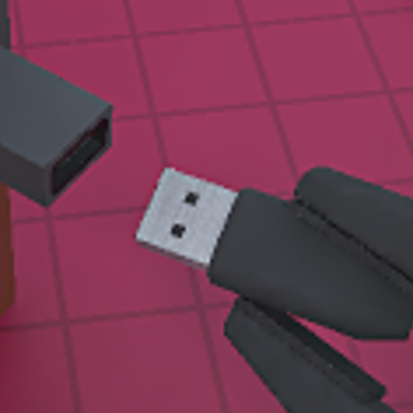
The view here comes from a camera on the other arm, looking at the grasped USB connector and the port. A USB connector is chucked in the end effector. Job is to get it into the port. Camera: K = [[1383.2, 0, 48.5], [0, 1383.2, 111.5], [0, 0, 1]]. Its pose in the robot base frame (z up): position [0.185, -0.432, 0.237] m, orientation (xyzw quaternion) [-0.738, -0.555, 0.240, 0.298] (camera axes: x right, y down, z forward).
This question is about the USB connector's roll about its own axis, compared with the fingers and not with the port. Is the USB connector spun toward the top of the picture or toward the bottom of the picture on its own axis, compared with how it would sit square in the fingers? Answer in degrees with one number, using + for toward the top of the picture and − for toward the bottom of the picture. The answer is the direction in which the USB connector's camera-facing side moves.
+33
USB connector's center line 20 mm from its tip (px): (276, 252)
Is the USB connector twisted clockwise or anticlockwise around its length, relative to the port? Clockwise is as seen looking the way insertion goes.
Anticlockwise
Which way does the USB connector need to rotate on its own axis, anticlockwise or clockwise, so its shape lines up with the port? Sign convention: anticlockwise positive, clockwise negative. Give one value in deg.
-24
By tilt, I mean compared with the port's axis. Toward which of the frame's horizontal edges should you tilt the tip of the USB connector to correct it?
Toward the top edge
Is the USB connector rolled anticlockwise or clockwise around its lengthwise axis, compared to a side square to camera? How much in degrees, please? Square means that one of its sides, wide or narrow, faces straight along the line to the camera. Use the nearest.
Clockwise, 14°
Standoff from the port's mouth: 0.0123 m
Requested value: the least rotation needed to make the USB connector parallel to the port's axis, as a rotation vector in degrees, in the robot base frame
[0, -1, -11]
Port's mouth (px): (79, 156)
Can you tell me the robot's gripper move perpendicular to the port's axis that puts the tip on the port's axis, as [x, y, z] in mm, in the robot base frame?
[1.0, -1.3, 4.6]
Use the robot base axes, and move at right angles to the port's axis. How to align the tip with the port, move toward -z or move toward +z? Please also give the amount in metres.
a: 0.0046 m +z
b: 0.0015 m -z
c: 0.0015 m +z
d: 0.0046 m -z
a
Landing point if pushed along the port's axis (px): (86, 170)
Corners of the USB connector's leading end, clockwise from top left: (164, 166), (168, 176), (137, 246), (133, 237)
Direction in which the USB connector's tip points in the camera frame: [-0.89, -0.31, 0.32]
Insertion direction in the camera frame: [-0.78, -0.42, 0.45]
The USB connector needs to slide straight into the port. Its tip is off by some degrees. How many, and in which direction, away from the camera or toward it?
8 degrees, toward the camera.
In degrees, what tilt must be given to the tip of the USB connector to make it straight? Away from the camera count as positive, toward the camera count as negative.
+8°
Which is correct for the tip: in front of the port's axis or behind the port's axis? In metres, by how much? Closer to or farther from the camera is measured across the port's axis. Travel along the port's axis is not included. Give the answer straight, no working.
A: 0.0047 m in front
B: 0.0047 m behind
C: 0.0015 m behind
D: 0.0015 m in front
B
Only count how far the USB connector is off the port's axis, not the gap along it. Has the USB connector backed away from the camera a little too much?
Yes
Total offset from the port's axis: 0.0049 m
